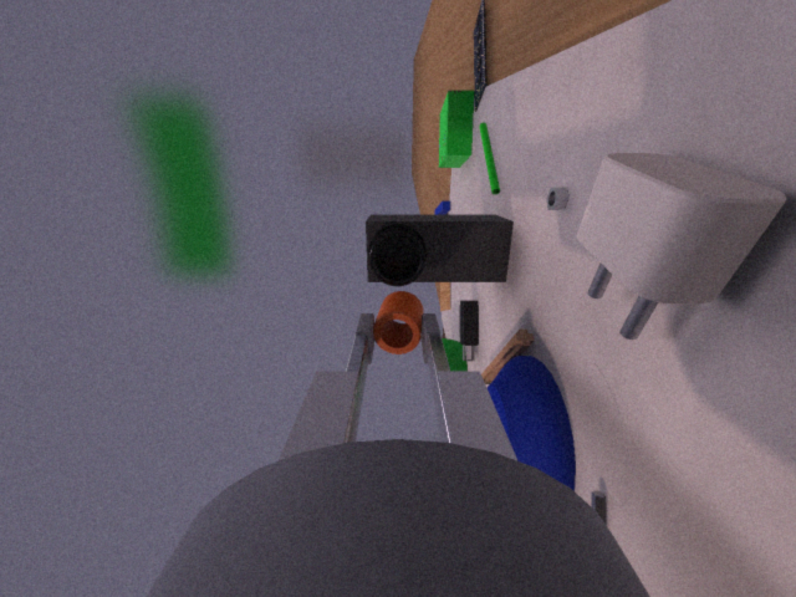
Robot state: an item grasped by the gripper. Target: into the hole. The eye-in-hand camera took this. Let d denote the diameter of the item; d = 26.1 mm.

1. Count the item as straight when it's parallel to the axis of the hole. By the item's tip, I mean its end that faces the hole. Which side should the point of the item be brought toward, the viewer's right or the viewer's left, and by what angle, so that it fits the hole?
The viewer's left, 7°
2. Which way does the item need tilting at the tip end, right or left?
Left
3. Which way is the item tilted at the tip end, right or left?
Right
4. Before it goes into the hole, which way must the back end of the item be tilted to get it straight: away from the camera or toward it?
The back end must be tilted 3° toward the camera.
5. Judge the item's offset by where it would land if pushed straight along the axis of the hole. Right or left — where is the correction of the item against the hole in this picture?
Left
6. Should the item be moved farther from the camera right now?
No
